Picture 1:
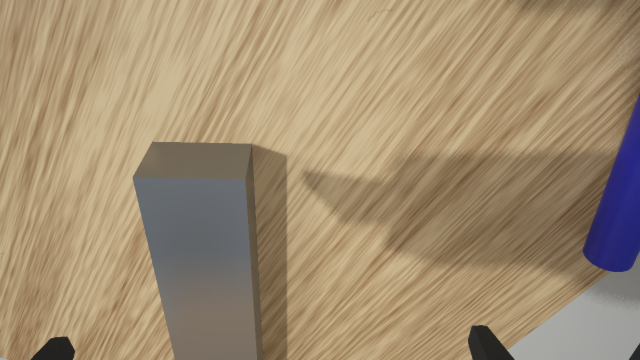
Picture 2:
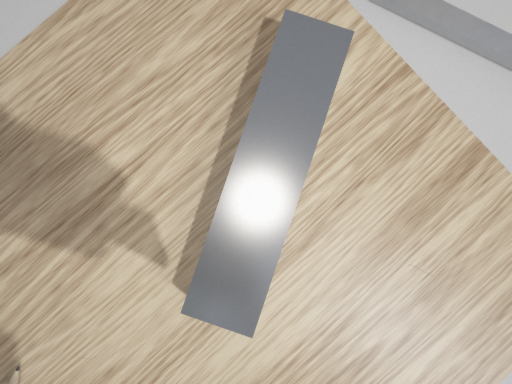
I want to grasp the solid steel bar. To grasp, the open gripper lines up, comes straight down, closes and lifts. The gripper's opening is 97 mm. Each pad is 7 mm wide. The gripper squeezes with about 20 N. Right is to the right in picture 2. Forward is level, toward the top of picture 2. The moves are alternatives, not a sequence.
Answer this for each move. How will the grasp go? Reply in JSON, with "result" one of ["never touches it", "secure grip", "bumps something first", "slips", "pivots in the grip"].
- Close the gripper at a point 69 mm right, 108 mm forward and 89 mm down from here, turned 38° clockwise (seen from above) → {"result": "slips"}
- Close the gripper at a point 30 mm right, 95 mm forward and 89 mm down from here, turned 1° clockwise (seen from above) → {"result": "bumps something first"}
